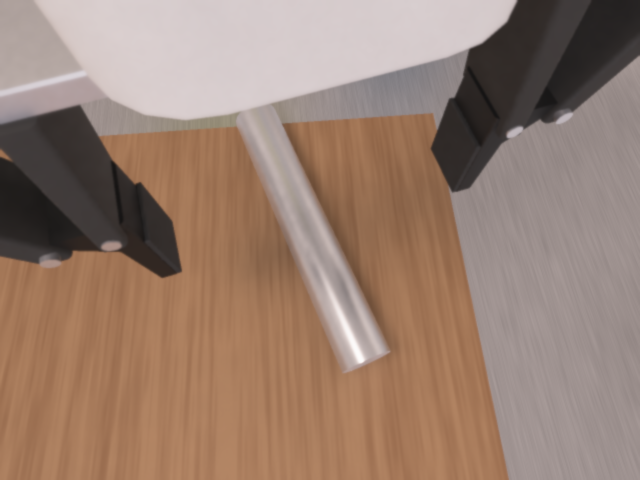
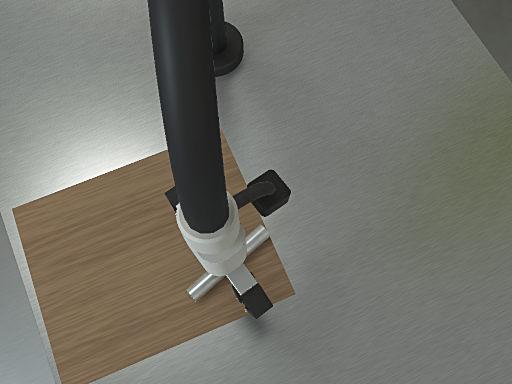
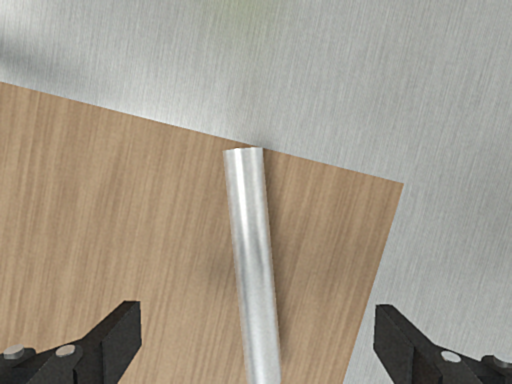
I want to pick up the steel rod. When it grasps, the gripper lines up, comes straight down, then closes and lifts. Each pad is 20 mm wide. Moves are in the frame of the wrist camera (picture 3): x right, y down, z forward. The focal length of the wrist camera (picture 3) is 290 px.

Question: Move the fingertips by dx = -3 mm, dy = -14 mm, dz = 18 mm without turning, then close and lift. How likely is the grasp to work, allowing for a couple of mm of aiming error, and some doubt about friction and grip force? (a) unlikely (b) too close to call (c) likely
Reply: a
